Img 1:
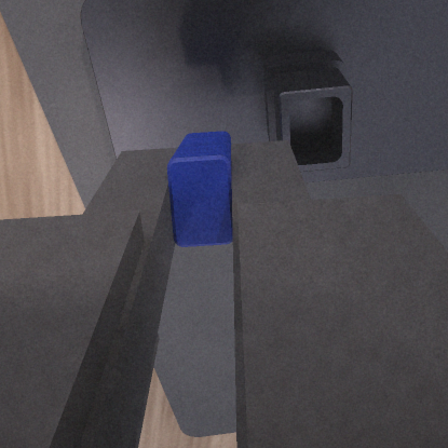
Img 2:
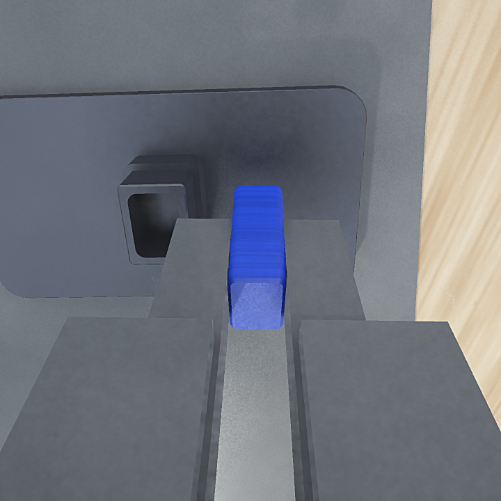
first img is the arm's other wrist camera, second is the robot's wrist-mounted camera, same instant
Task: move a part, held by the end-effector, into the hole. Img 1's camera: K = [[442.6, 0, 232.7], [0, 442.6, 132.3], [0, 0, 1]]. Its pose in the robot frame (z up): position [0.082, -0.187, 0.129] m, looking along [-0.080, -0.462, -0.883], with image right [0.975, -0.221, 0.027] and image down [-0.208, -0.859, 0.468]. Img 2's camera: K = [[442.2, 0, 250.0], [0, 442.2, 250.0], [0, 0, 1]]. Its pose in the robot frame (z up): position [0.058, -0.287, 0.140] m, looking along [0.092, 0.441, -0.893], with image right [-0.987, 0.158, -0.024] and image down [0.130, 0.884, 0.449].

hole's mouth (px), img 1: [316, 132]
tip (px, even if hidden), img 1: [209, 165]
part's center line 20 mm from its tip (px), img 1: [204, 186]
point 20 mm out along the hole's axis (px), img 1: [334, 176]
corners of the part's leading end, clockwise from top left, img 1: [186, 135], [227, 132], [232, 194], [191, 197]
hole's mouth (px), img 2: [155, 226]
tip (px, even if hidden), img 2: [257, 211]
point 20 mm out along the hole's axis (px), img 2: [137, 261]
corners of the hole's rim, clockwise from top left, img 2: [126, 194], [176, 192], [183, 257], [136, 257]
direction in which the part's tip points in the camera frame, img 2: [0.02, -0.72, 0.70]
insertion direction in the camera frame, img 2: [0.02, -0.45, 0.89]
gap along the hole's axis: 2.8 mm
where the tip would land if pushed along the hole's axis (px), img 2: [258, 207]
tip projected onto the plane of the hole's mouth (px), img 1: [209, 159]
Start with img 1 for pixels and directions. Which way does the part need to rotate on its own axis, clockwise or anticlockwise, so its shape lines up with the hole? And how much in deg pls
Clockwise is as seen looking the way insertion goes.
2 deg anticlockwise
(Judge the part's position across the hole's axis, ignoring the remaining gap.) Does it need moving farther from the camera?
No.
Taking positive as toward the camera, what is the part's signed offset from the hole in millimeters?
-2.7 mm
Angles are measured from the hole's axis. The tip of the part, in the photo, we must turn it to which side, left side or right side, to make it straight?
right
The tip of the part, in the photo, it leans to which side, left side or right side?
left
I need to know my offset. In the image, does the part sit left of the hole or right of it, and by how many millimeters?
Left of it, 28.1 mm
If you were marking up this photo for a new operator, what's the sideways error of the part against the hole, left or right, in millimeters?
Left, 28.1 mm
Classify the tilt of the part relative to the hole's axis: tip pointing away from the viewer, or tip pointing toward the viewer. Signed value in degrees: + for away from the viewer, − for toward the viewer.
19
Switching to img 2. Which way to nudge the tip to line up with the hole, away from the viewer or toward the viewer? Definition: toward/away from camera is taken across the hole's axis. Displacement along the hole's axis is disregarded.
away
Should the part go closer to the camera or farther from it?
Farther
